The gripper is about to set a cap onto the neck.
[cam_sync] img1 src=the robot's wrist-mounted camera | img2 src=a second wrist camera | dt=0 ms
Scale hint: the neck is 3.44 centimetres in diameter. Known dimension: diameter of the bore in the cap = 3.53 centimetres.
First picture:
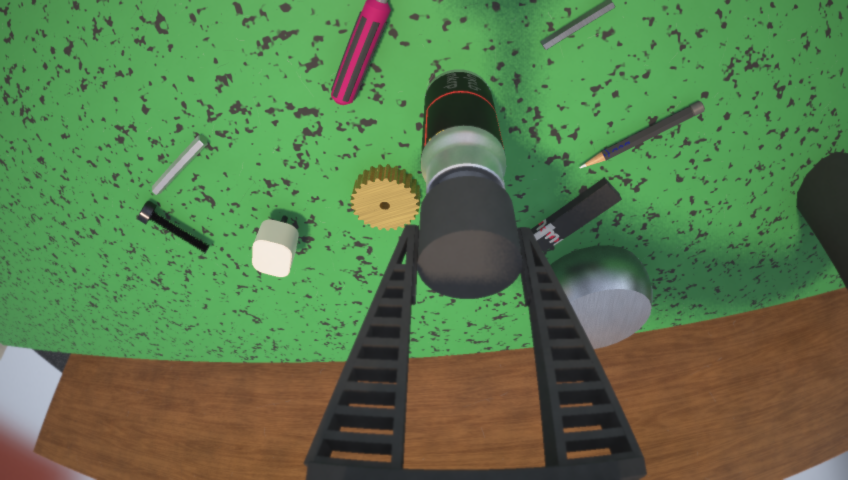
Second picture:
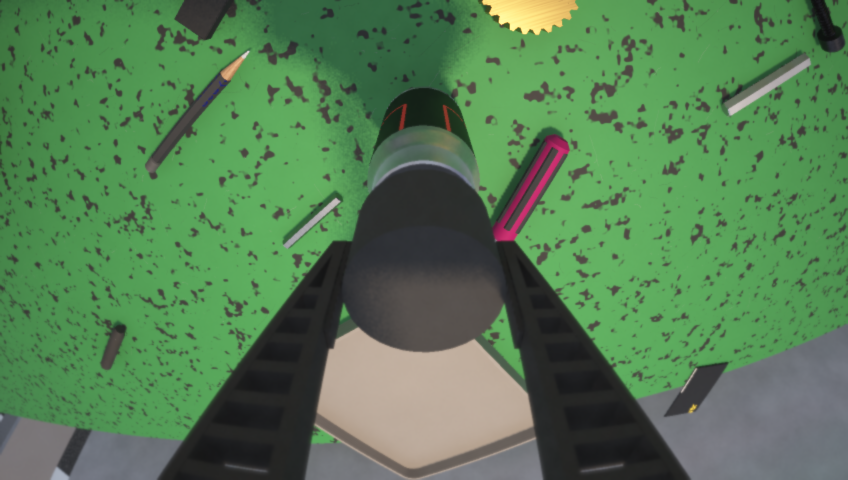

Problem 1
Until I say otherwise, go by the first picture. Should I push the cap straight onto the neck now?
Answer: Yes. It's lined up and straight, so push it straight on.

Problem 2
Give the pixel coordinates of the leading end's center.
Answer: (466, 212)

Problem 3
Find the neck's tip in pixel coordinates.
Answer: (465, 197)

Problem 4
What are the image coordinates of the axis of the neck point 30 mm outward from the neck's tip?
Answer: (469, 248)

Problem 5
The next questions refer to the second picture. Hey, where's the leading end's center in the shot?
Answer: (423, 229)

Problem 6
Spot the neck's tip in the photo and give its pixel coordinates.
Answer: (423, 213)

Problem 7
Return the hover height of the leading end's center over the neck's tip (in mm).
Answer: 9.8

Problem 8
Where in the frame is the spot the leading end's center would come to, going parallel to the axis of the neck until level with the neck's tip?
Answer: (423, 213)

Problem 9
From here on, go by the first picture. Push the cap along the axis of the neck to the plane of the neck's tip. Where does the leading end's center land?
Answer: (465, 197)
